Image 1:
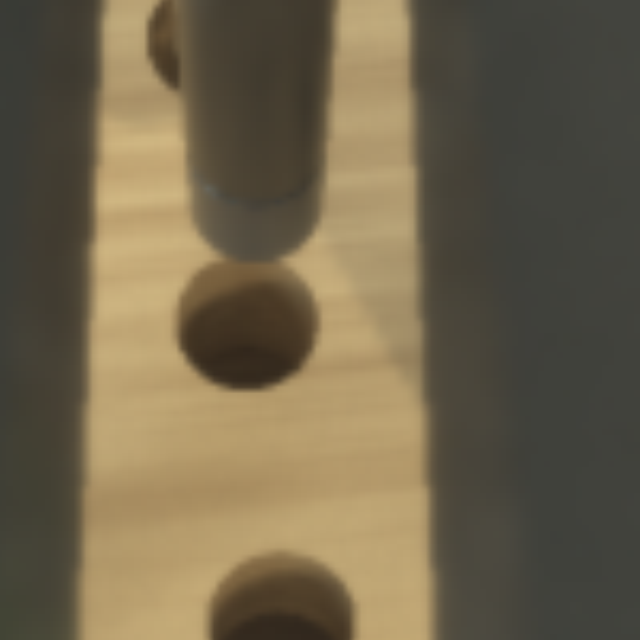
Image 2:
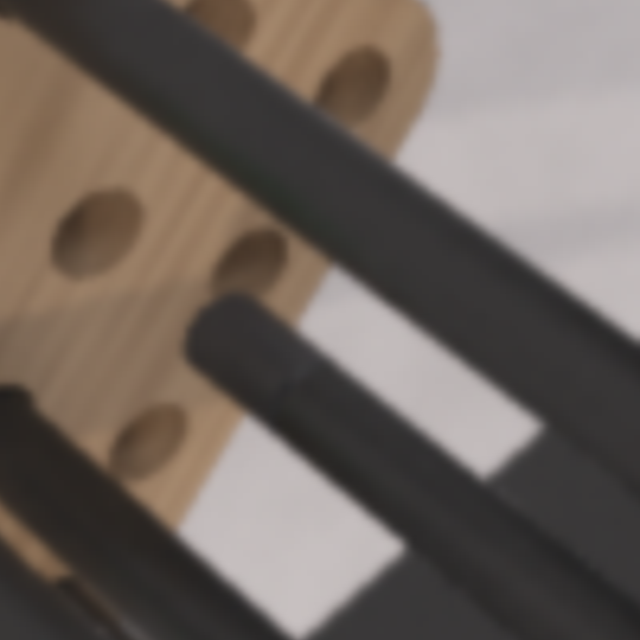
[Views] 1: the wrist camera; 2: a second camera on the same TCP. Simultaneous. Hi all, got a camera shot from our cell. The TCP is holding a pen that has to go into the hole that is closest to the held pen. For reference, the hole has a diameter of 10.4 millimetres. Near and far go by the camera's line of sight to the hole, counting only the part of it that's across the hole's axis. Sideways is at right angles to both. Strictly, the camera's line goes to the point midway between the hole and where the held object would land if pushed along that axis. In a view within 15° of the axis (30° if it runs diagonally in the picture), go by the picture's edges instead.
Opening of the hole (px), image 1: [246, 321]
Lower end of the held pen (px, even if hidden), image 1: [256, 204]
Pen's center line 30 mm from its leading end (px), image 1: [256, 43]
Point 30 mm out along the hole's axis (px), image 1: [245, 192]
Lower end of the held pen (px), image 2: [215, 325]
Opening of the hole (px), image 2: [97, 234]
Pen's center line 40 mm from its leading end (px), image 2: [505, 561]
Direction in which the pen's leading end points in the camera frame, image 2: [-0.76, -0.52, 0.39]
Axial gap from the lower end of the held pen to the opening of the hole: 14.3 mm
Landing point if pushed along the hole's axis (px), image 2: [123, 250]
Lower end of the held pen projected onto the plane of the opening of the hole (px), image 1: [256, 264]
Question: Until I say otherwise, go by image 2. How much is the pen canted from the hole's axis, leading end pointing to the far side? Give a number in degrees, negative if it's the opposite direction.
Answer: 0
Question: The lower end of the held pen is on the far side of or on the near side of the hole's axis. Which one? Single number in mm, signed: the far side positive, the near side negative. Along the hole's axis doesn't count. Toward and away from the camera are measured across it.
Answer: +4.4
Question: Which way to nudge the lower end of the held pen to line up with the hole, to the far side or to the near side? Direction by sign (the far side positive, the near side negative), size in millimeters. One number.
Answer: -4.4
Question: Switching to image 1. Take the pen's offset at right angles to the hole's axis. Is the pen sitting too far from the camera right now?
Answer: Yes
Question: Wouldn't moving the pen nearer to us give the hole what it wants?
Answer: Yes
